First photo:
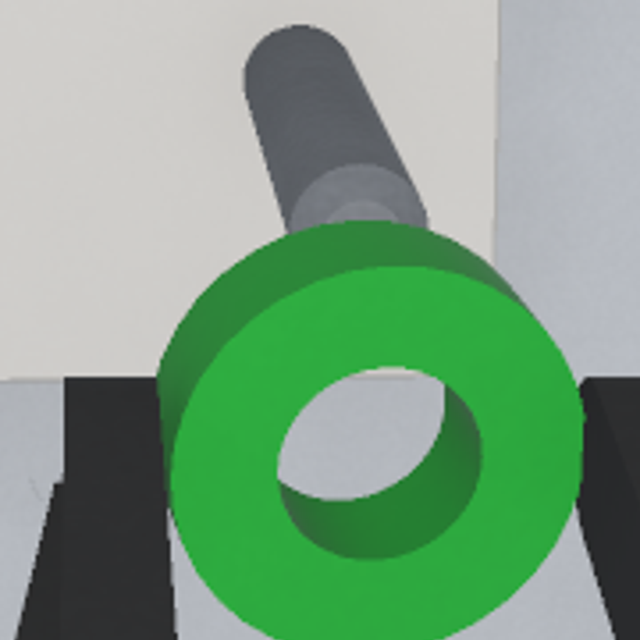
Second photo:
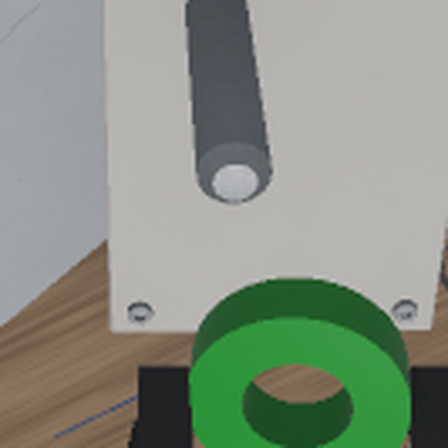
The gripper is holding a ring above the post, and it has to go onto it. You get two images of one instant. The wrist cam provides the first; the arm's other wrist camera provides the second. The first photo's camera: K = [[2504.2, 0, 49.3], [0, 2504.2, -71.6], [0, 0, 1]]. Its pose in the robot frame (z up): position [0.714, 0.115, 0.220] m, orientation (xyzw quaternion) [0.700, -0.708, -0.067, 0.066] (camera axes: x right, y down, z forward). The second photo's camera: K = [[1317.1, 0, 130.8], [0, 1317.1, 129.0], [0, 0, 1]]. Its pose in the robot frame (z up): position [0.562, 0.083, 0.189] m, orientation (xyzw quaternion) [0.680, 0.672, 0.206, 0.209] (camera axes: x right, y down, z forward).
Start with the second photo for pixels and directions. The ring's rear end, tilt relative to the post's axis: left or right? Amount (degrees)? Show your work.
Leading end at (299, 362)
10 mm back along its center line: (296, 428)
If it were straight, that would be at (309, 433)
The difference has a component of 12.8 px left
At about 10.12 px/mm, that's 12.8 / 10.12 = 1.3 mm
Its rear end leans asin(1.3 / 10) = 7° that way, so its leading end points right
Answer: Left, 7°
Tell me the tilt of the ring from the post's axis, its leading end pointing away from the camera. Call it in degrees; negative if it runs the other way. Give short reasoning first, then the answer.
Leading end at (299, 362)
10 mm back along its center line: (296, 428)
If it were straight, that would be at (309, 433)
The difference has a component of 6.1 px toward the camera
At about 7.0 px/mm, that's 6.1 / 7.0 = 0.9 mm
Its rear end leans asin(0.9 / 10) = 5° that way, so its leading end points away from the camera
Answer: 5
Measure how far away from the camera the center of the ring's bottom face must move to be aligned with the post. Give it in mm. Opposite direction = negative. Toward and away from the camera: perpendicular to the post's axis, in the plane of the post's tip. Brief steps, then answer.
The second photo: leading end at (299, 362), post at (235, 182)
The first photo: leading end at (347, 408), post at (362, 240)
Let g be the gap along the axis, d the offset away from the second photo's camera, and s the offset to the right in the second photo
s ≈ 4.6 mm
In the second photo it looks 19.6 mm out along the axis: 0.6 g + 0.8 d - 0.02 s = 19.6
In the first photo it looks 8.4 mm out along the axis: 0.33 g - 0.92 d - 0.21 s = 8.4
Solving: g = 31.4 mm, d = 1.1 mm
Answer: -1.1
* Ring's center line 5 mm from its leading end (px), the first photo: (371, 448)
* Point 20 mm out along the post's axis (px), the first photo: (403, 343)
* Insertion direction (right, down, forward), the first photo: [0.00, -0.19, 0.98]
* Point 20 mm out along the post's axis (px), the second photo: (246, 288)
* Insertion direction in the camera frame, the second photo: [0.00, -0.56, 0.83]
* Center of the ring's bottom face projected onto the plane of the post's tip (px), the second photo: (272, 185)
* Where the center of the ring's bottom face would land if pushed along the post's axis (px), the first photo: (293, 235)
